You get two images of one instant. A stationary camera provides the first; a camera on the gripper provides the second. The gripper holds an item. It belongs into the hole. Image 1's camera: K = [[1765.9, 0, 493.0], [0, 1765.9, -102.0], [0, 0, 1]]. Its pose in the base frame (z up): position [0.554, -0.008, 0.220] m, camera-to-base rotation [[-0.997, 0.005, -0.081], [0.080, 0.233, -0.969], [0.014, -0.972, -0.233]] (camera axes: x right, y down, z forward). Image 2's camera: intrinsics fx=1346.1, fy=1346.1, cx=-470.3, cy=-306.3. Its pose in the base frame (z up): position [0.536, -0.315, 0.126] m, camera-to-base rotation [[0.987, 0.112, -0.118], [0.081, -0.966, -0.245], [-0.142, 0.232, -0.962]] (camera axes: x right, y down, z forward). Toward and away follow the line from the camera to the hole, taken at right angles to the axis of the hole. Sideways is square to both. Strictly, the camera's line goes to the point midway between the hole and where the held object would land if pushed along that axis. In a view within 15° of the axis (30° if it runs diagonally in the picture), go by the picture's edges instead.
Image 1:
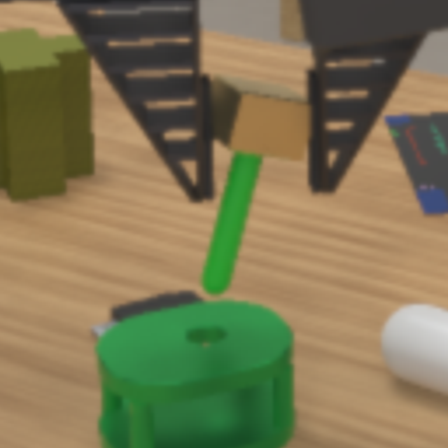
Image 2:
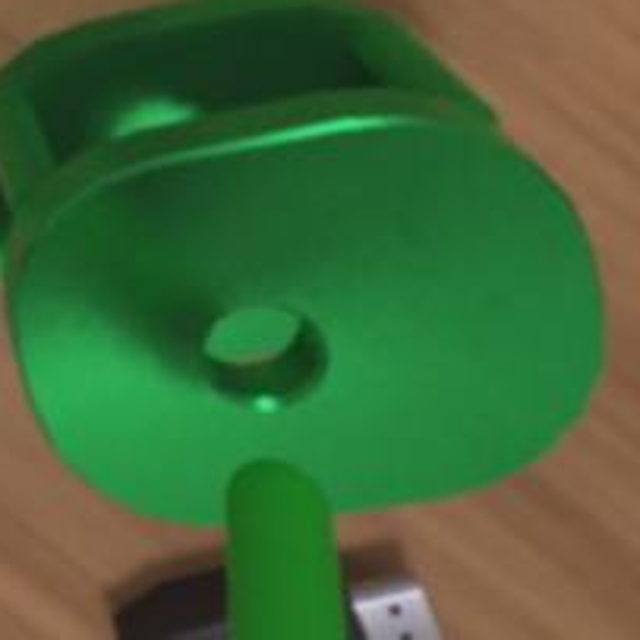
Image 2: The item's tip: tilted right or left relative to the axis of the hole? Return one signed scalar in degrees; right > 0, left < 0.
+19
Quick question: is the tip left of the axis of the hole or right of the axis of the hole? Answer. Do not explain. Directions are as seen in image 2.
Left
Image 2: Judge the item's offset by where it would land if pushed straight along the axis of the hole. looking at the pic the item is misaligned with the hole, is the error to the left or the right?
to the left
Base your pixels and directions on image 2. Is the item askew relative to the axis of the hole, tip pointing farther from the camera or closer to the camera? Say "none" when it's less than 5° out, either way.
none
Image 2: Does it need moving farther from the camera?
No.
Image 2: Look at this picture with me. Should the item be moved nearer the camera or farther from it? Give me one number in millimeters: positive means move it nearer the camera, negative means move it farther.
+2.6 mm
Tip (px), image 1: (212, 294)
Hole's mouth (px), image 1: (206, 334)
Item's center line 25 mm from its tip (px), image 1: (238, 191)
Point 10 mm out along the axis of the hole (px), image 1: (205, 294)
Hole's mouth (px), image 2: (264, 358)
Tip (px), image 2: (275, 472)
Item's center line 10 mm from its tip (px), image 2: (284, 593)
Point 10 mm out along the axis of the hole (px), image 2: (315, 452)
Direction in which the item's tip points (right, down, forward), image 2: [0.40, -0.38, 0.83]
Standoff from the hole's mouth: 8.0 mm
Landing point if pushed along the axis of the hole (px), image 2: (237, 395)
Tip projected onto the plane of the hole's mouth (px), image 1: (213, 325)
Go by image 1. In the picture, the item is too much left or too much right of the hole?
Too much right
